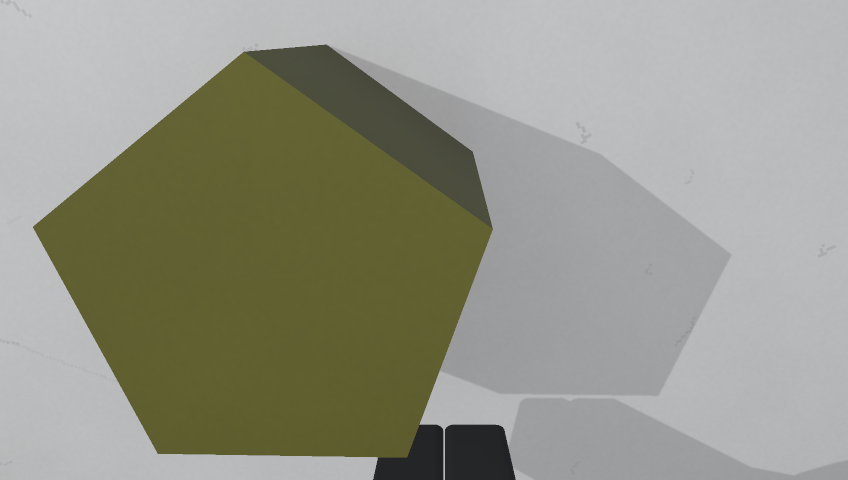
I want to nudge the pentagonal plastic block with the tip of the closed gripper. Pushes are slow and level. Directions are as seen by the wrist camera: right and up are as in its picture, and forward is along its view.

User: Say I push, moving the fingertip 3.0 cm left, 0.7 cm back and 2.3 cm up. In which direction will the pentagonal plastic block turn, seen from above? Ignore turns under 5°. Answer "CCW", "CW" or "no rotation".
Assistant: CW
